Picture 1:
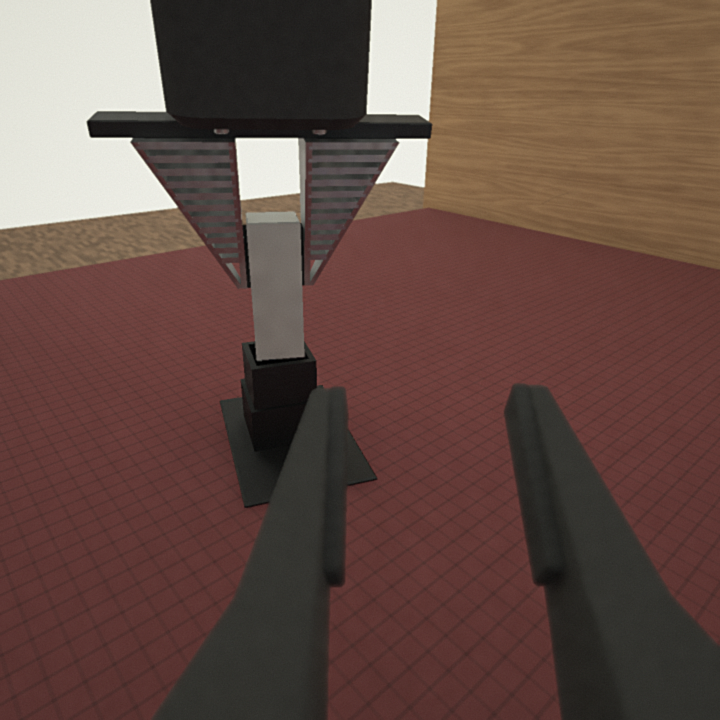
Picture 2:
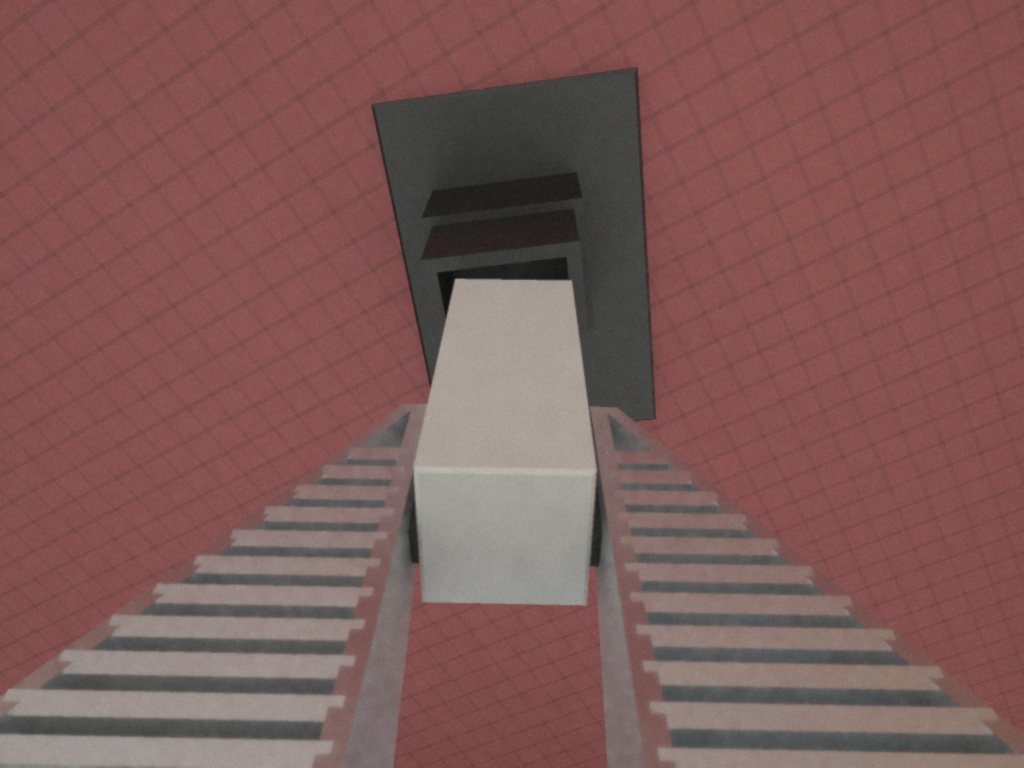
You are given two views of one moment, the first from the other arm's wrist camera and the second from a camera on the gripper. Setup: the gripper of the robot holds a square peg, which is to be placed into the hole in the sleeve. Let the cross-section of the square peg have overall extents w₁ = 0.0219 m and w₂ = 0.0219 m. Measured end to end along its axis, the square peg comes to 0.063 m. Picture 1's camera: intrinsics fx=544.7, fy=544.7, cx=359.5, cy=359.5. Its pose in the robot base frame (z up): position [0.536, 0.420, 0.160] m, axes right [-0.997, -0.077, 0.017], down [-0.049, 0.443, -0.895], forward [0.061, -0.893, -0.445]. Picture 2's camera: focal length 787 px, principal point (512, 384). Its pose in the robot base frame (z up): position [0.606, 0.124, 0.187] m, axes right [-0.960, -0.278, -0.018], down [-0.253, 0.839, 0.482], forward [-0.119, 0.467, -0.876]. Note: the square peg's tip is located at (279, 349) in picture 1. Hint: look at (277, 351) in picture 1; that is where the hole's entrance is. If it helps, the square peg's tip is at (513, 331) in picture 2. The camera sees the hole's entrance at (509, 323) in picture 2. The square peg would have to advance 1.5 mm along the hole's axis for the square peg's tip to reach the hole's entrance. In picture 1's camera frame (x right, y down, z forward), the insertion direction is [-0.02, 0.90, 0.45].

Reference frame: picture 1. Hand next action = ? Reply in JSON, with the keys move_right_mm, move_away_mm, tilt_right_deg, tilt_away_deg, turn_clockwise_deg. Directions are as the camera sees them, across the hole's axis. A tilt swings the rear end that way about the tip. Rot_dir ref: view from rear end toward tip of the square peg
{"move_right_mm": -0.7, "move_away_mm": 0.9, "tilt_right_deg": 0, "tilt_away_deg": 0, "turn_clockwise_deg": -8}
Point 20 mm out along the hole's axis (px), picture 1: (275, 312)
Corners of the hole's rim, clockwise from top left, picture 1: (247, 344), (297, 338), (309, 358), (256, 366)
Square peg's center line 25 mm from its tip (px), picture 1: (276, 300)
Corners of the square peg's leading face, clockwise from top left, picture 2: (458, 280), (568, 282), (564, 379), (461, 377)
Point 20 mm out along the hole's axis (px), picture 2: (507, 371)
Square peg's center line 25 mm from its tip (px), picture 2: (510, 394)
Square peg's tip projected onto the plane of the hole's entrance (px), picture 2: (513, 328)
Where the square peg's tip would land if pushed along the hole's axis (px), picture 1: (279, 352)
